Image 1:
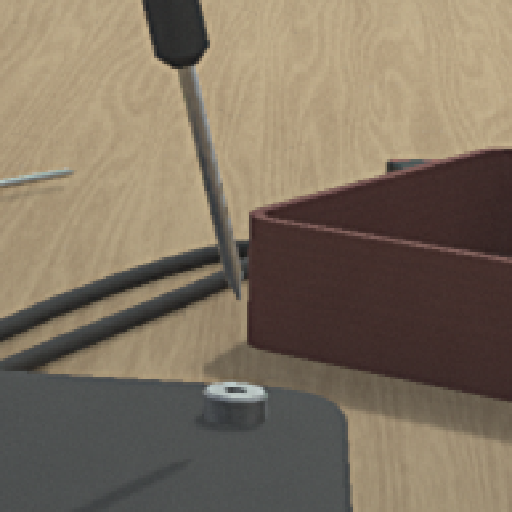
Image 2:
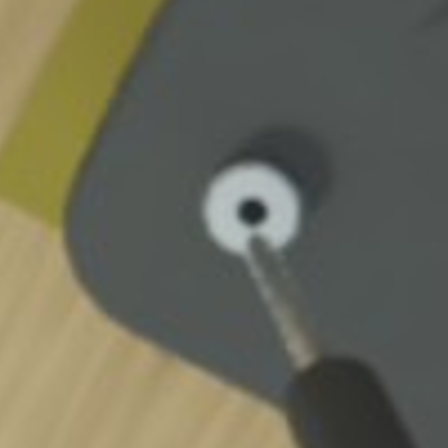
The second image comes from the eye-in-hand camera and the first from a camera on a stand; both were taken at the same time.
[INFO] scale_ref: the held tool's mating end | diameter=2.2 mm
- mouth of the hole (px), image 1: [235, 390]
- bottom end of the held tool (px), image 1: [239, 300]
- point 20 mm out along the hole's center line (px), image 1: [239, 223]
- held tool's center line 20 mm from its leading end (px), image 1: [202, 138]
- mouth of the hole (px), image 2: [252, 212]
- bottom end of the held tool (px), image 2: [251, 233]
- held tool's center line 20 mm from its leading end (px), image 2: [302, 338]
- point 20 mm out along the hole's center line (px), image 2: [226, 305]
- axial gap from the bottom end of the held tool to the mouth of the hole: 11 mm
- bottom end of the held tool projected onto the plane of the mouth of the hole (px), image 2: [265, 183]
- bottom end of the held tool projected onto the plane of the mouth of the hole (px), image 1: [237, 396]
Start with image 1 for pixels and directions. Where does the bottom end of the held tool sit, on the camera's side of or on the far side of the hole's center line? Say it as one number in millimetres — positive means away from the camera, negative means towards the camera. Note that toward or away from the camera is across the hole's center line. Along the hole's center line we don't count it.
-3
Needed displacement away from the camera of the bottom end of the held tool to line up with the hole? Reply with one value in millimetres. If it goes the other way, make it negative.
3
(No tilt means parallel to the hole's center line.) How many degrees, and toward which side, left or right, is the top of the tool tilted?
14 degrees, left
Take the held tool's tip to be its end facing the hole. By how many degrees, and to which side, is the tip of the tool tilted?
14° to the right
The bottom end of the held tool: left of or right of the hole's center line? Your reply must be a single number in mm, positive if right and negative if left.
0
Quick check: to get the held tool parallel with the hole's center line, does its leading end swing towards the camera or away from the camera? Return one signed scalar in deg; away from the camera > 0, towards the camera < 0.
-6
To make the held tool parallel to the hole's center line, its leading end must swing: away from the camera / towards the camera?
towards
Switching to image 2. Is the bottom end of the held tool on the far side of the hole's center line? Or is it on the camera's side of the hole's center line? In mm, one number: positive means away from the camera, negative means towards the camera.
-3
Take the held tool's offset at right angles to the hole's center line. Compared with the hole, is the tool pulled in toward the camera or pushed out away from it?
Pulled in
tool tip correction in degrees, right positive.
15
